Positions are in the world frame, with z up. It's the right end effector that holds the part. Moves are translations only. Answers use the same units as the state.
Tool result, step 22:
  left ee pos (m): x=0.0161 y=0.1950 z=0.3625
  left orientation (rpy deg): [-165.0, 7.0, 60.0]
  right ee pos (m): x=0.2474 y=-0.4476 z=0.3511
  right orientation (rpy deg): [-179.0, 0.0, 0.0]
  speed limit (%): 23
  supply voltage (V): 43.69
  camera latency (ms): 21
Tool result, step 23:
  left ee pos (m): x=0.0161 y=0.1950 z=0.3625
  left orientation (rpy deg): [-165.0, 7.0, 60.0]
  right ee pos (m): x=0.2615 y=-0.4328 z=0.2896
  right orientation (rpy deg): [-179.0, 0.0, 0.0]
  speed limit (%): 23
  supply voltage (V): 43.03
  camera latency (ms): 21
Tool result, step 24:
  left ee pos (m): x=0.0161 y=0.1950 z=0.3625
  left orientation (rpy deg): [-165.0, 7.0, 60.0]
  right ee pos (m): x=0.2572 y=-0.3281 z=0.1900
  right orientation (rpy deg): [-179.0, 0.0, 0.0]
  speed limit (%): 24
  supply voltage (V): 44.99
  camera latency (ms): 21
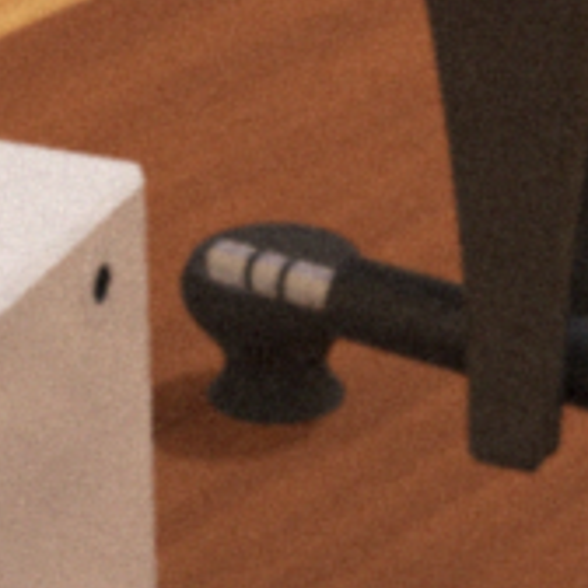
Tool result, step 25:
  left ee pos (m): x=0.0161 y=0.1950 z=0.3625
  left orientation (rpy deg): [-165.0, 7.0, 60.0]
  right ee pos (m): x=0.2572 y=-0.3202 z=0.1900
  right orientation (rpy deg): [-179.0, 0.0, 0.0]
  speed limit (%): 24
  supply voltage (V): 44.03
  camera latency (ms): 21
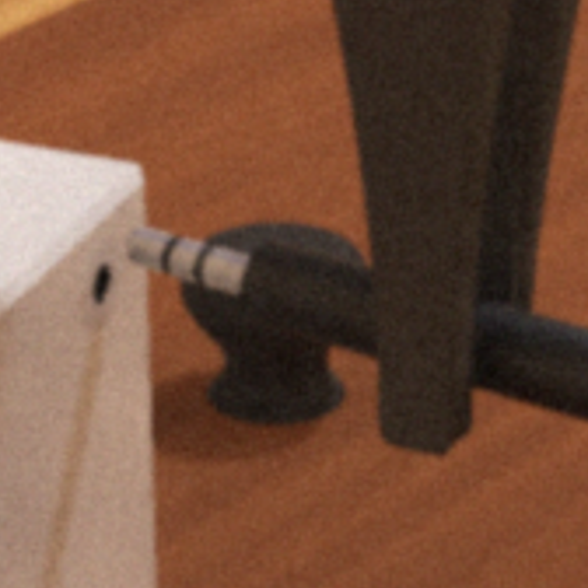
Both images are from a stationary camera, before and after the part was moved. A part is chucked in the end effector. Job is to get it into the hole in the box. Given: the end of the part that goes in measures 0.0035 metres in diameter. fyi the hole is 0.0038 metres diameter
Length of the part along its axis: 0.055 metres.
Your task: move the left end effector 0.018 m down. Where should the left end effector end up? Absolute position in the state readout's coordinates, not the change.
x=0.0161 y=0.1950 z=0.3445
